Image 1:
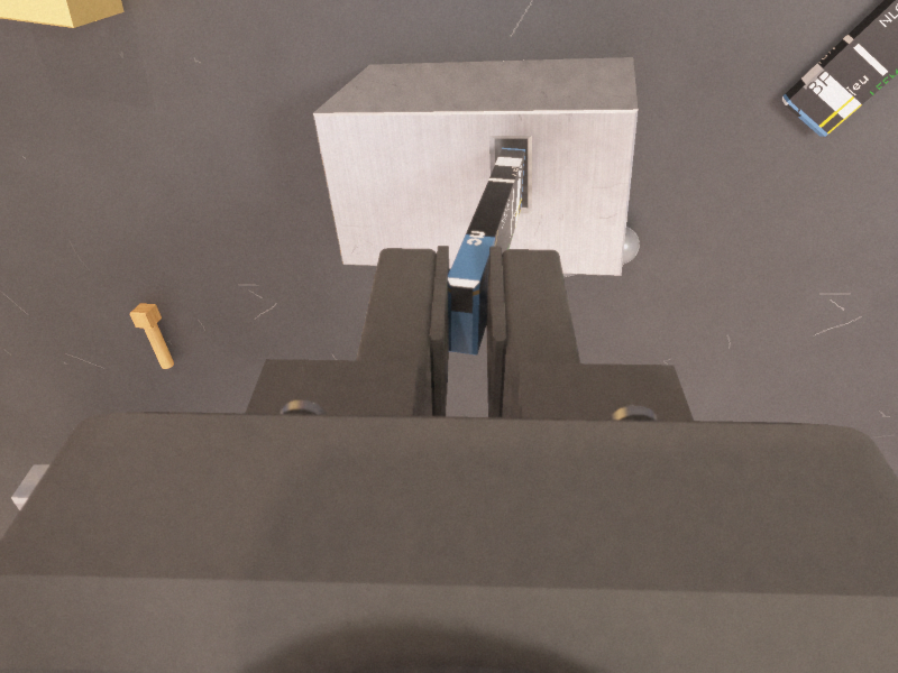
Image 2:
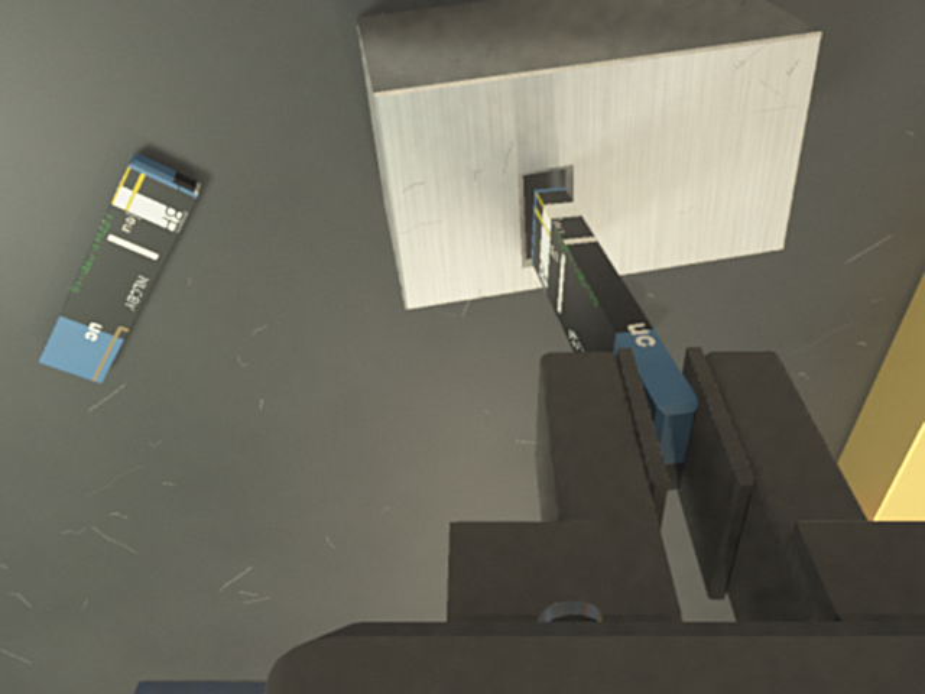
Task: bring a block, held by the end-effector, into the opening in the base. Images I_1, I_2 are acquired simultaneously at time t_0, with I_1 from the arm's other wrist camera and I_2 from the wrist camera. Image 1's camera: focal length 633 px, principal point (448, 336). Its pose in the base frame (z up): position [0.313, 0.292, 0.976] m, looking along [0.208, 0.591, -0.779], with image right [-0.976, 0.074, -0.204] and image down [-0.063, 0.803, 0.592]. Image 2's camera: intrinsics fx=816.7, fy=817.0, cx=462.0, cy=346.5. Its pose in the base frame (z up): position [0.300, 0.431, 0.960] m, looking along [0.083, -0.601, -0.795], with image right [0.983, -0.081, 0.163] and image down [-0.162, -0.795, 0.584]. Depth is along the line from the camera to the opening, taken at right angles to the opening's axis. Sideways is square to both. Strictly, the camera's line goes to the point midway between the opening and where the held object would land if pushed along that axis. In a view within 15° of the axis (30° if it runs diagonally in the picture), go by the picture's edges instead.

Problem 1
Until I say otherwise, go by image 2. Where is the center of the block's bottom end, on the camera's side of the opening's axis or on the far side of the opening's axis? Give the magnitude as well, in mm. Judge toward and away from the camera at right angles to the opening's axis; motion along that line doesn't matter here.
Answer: 0.0 mm
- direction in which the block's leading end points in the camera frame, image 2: [-0.18, -0.59, 0.79]

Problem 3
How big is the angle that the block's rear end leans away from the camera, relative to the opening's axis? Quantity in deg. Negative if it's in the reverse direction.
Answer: 1
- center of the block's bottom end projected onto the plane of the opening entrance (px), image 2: (544, 220)
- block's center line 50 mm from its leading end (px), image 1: (475, 282)
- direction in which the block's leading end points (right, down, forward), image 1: [0.22, -0.59, 0.78]
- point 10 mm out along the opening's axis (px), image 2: (560, 243)
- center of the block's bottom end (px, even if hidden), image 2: (546, 224)
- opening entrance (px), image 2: (546, 218)
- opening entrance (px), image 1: (511, 175)

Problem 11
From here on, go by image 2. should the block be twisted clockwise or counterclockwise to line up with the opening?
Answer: counterclockwise
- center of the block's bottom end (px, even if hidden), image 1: (512, 177)
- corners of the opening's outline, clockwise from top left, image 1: (493, 140), (527, 140), (527, 209), (495, 209)

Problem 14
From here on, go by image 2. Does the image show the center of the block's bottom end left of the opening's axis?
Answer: yes

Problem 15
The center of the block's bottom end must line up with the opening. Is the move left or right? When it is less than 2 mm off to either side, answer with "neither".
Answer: neither
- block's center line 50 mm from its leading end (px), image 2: (637, 391)
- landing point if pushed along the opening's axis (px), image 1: (513, 174)
